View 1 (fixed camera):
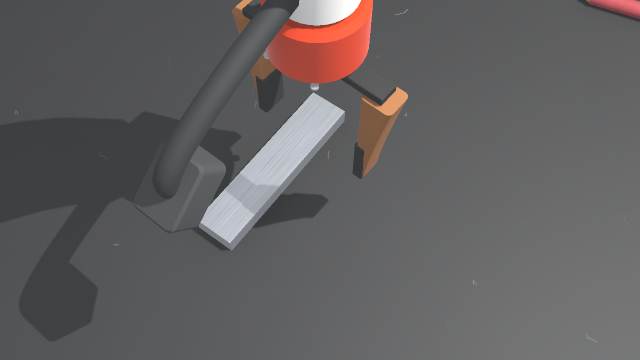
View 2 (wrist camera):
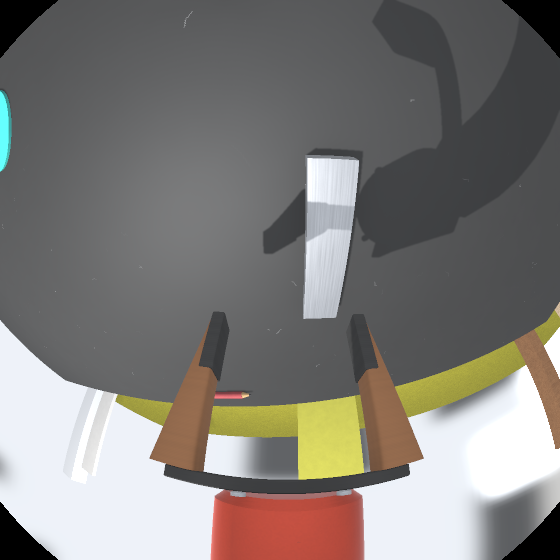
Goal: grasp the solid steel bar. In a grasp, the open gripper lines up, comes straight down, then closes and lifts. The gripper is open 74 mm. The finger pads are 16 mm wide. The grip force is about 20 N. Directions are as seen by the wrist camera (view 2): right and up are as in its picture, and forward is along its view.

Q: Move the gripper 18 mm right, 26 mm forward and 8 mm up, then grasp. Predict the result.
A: The fingers miss it, and close on air.

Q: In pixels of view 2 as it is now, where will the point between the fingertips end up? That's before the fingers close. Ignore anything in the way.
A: (312, 305)

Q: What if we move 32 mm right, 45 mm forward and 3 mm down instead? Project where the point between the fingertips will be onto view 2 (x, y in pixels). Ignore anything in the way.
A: (326, 315)

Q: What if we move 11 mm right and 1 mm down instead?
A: (307, 325)

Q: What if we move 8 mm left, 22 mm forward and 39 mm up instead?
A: (276, 260)

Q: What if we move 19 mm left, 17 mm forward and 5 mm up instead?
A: (258, 310)
